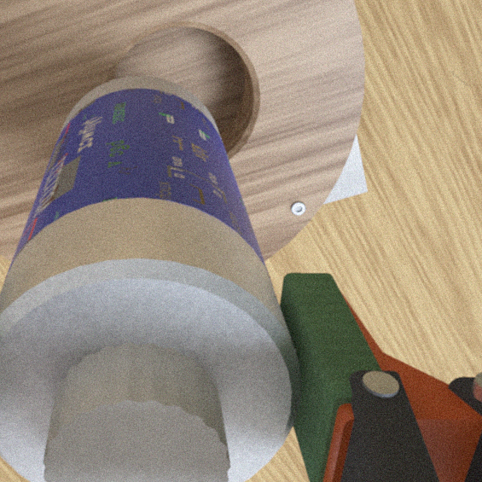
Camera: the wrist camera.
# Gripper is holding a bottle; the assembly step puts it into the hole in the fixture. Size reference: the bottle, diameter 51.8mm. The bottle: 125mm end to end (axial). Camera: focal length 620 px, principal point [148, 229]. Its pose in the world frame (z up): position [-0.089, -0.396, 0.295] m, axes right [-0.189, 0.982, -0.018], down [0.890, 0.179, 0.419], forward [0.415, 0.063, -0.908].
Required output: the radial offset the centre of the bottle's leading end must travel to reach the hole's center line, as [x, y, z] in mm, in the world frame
[-11.0, 12.3, 0.0]

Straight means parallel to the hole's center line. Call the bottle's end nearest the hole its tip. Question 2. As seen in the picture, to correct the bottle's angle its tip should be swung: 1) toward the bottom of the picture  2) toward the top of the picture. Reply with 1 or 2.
1

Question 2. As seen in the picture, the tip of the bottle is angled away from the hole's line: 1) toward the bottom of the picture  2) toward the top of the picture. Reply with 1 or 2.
2

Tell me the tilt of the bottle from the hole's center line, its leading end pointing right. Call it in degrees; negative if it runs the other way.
-2

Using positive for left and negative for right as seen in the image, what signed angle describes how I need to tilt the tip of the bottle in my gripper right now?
-2°

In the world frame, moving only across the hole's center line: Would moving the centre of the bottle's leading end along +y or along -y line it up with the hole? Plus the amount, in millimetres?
12.3 mm +y

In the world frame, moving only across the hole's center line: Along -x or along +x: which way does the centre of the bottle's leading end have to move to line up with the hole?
-x

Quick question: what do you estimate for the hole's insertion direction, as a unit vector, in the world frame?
[0.00, 0.00, -1.00]

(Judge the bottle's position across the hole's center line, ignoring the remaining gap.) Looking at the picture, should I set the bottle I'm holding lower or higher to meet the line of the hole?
higher

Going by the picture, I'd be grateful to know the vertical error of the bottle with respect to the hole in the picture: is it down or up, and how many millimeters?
Down, 8.5 mm
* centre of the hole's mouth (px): [181, 103]
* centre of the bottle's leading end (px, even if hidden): [140, 155]
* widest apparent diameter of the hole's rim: 146 px
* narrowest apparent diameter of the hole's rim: 143 px
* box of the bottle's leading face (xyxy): [64, 81, 214, 222]
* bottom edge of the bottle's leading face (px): [140, 222]
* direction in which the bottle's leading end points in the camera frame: [-0.01, -0.45, 0.89]
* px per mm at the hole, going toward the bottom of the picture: 2.7
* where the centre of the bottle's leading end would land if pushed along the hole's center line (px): [143, 125]
